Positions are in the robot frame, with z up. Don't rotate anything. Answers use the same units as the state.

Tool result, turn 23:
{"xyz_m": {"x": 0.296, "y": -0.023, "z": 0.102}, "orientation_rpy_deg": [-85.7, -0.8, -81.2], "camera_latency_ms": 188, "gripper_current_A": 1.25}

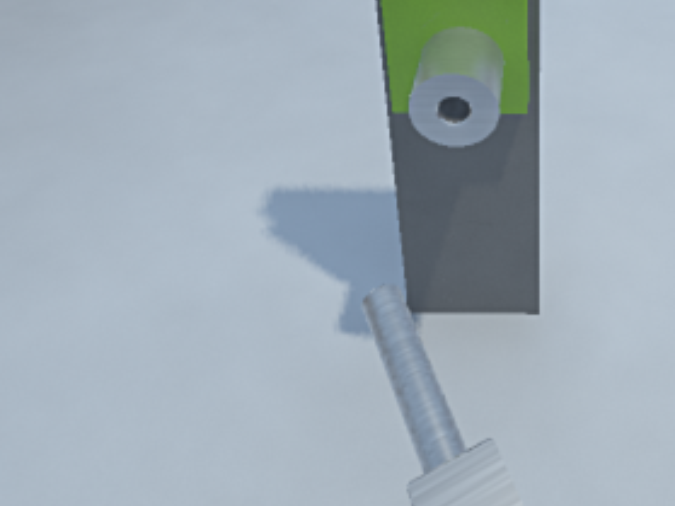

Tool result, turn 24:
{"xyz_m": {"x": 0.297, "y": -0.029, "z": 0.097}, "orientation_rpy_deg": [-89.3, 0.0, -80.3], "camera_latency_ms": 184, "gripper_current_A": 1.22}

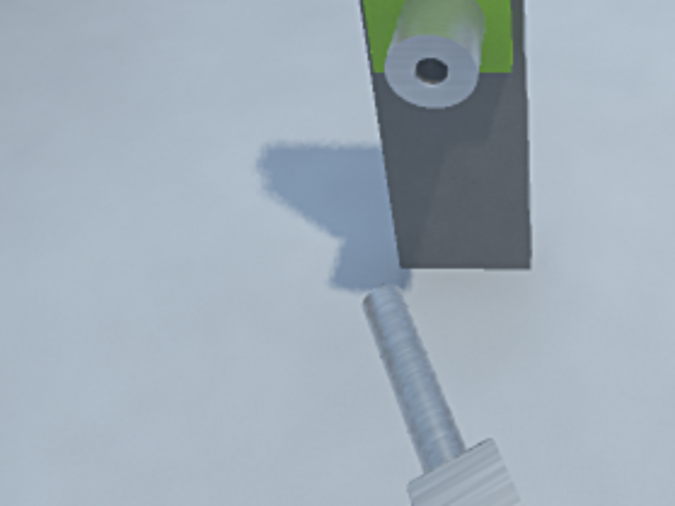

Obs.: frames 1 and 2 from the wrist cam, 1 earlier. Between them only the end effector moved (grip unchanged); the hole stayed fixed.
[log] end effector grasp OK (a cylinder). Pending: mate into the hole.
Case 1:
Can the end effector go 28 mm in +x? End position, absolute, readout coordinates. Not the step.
{"x": 0.325, "y": -0.029, "z": 0.097}
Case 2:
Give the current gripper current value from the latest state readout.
1.22 A
